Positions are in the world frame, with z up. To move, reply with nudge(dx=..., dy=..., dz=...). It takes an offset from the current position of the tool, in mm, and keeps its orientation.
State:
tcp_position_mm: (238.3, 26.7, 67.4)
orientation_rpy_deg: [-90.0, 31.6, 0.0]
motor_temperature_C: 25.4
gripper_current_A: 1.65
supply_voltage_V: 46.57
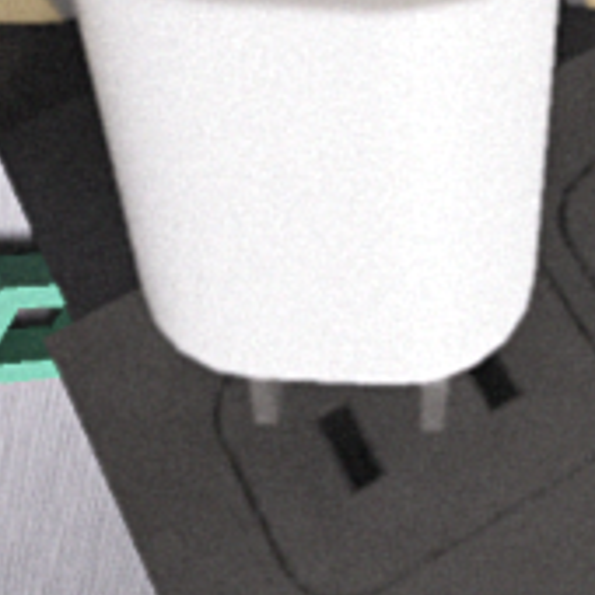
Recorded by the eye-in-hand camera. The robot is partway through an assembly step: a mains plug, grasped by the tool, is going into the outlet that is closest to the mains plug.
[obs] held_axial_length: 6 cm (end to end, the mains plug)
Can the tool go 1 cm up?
nudge(dx=0.0, dy=0.0, dz=10.0)
